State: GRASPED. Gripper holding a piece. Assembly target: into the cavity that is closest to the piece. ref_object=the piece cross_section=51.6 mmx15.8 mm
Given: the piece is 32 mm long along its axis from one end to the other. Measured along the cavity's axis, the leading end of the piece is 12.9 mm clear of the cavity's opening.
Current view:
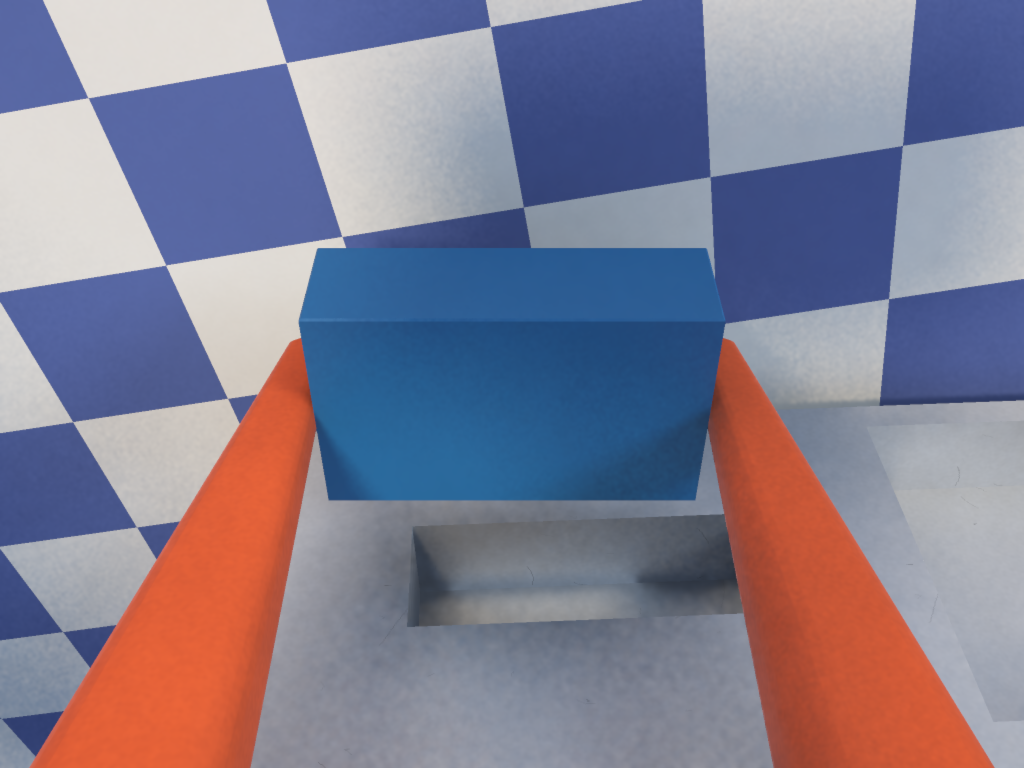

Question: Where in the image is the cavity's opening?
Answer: (594, 567)
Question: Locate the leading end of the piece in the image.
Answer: (511, 461)
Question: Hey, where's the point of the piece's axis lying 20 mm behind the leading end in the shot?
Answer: (511, 356)
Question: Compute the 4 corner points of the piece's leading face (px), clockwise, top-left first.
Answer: (342, 424), (681, 424), (695, 501), (328, 501)
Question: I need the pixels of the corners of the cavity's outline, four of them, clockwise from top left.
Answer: (412, 526), (763, 512), (792, 611), (407, 627)
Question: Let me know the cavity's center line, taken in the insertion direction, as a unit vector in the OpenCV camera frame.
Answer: [0.02, 0.76, 0.65]
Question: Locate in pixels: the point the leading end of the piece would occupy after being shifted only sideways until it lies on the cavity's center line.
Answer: (597, 507)
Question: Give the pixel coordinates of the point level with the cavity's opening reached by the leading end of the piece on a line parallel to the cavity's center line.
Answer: (513, 521)
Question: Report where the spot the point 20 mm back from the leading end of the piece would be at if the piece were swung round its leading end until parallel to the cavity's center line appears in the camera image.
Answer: (509, 356)
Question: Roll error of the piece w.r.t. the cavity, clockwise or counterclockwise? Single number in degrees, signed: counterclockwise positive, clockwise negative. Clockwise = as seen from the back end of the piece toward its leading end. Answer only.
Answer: -2
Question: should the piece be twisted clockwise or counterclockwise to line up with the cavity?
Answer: counterclockwise
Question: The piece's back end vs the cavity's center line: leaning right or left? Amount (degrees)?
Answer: 1° right
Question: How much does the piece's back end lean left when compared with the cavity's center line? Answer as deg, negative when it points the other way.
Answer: -1
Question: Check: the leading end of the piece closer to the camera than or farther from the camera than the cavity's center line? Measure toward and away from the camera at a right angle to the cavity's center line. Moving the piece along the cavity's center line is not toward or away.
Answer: farther
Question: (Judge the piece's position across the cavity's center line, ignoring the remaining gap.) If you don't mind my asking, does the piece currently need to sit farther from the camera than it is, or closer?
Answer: closer
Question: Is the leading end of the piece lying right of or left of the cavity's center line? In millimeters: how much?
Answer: 12.2 mm left
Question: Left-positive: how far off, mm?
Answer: 12.2 mm
